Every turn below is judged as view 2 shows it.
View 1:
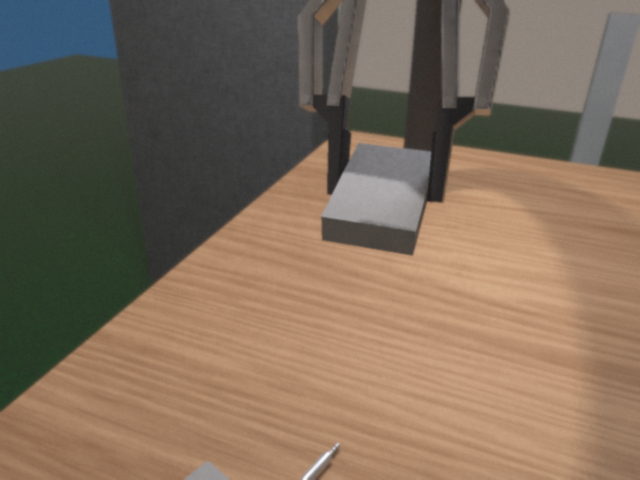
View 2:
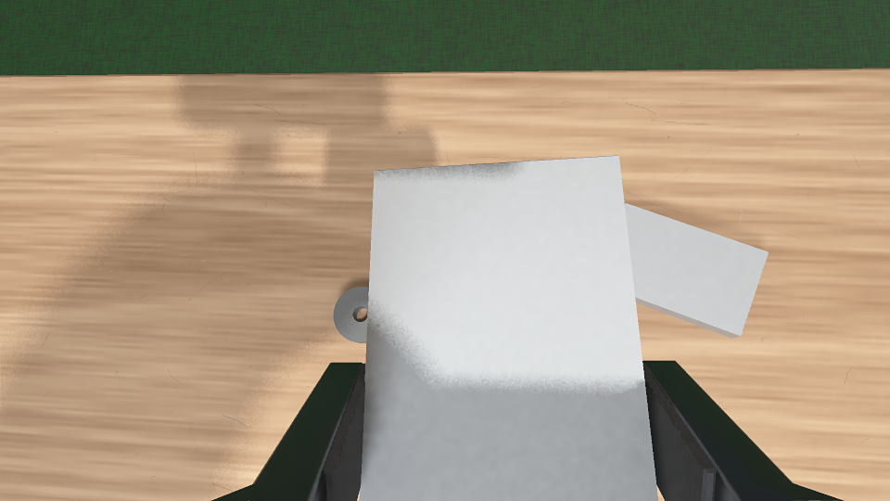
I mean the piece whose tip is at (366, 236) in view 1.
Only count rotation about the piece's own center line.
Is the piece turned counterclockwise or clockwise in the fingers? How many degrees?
counterclockwise, 5 degrees
